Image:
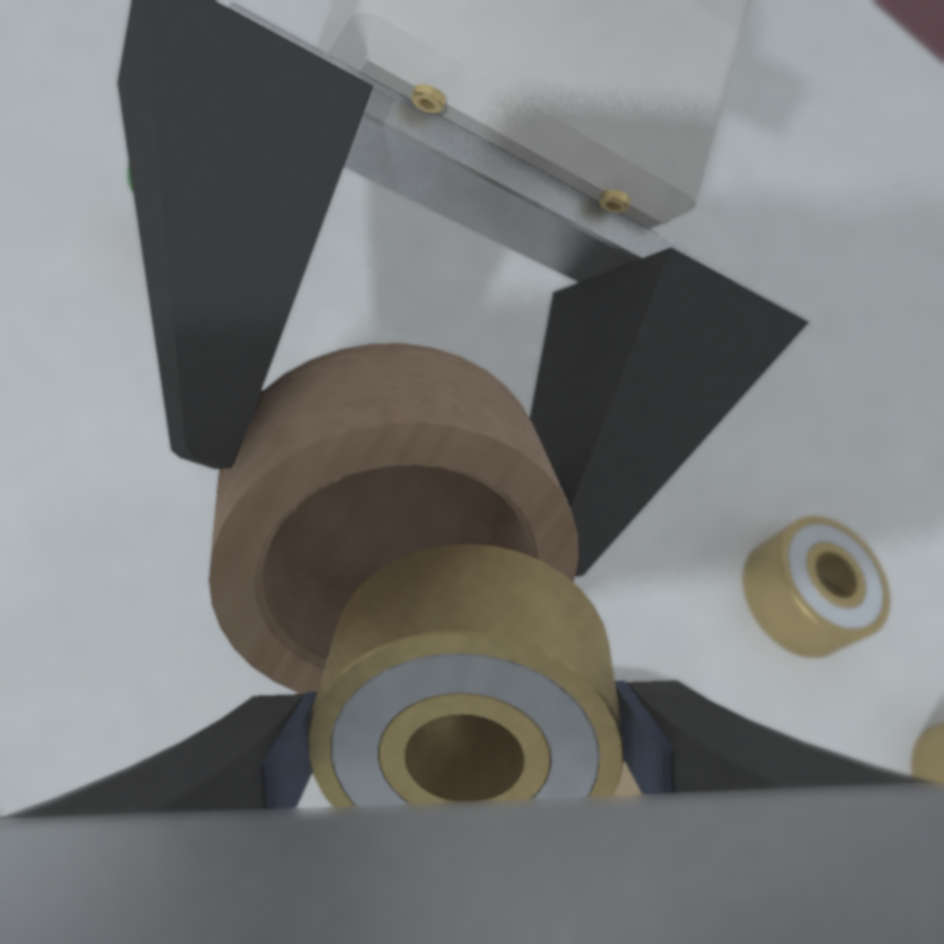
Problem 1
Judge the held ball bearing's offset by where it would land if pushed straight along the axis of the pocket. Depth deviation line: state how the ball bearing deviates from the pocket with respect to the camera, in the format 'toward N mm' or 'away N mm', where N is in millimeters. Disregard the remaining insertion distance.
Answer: away 6.8 mm

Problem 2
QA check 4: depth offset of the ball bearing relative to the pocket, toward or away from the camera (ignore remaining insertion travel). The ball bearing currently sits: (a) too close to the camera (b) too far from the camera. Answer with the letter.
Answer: b

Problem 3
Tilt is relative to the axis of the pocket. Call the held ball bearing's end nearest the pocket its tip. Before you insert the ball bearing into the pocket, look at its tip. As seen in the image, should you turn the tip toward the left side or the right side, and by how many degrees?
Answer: The left side, 11.8 degrees

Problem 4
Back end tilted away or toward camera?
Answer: toward

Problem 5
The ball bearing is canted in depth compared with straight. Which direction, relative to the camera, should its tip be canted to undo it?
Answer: Toward the camera

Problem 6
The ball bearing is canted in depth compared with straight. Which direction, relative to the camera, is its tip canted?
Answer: Away from the camera

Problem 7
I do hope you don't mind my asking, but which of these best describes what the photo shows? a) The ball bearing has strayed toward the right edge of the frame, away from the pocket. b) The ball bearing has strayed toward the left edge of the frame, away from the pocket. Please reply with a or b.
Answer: a

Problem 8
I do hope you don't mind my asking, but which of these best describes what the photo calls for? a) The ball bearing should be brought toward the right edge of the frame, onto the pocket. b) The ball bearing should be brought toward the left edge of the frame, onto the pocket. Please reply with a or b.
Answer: b

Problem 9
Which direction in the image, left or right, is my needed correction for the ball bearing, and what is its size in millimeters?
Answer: Left, 7.4 mm
